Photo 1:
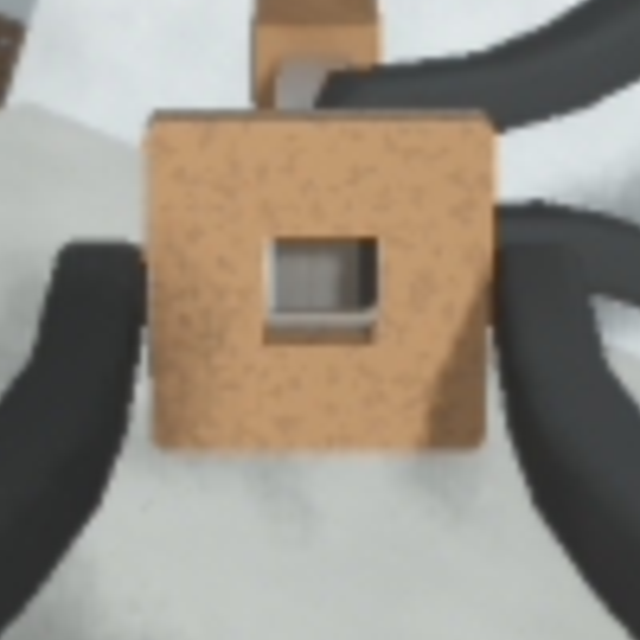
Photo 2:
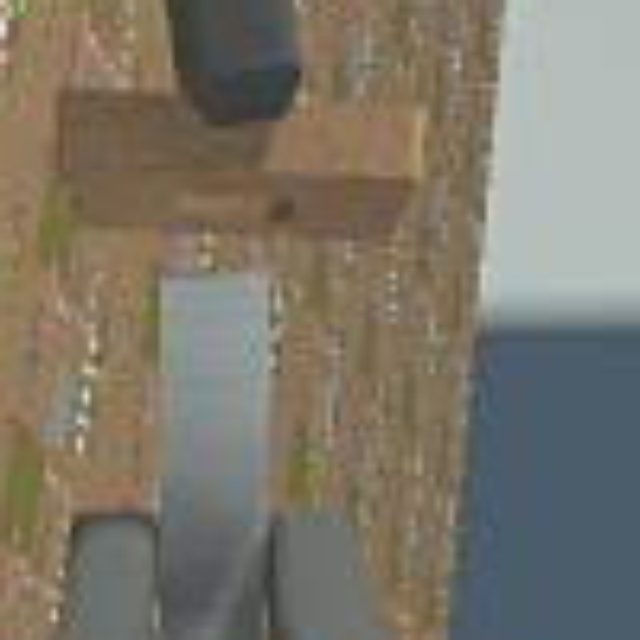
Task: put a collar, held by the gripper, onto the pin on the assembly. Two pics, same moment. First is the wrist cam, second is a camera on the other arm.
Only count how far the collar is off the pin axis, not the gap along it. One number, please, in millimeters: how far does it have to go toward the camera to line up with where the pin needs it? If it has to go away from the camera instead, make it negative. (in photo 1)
-1.7 mm

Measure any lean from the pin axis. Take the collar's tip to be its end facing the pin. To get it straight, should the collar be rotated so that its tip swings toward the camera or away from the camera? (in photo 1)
Toward the camera

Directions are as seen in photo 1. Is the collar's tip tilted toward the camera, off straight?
No.
